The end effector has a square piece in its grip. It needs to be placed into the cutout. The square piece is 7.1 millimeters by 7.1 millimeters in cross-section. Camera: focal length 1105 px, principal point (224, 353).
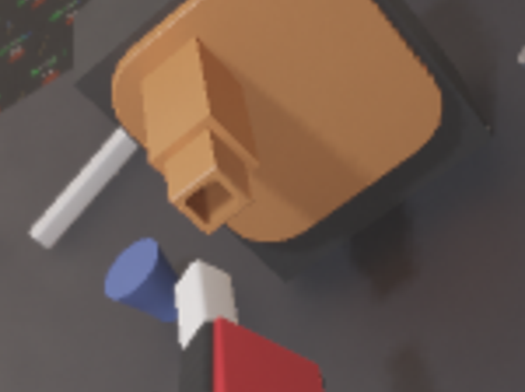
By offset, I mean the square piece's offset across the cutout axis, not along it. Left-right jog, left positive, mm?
-3.6 mm

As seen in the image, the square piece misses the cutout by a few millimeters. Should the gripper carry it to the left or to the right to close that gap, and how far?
To the right, 3.6 mm

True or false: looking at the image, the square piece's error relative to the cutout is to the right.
False

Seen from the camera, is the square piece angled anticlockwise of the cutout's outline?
Yes

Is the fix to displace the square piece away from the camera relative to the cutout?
No

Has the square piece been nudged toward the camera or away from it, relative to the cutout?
Away from it
